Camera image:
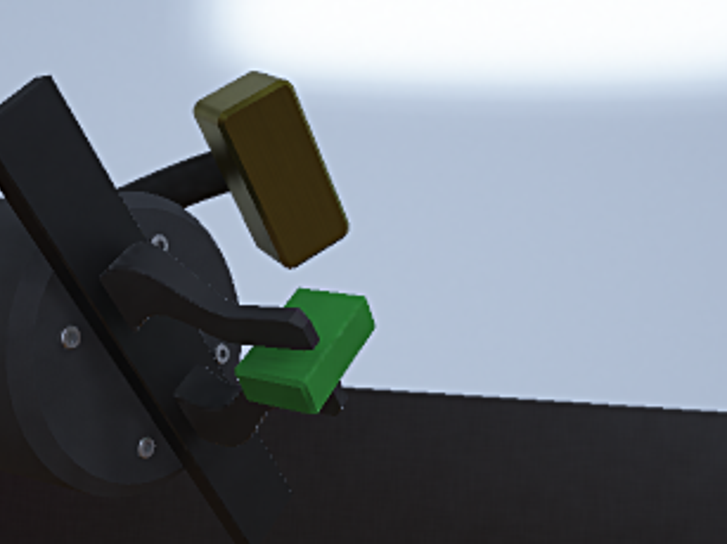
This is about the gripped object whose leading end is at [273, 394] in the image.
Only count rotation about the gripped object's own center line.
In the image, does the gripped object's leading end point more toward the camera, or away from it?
Toward
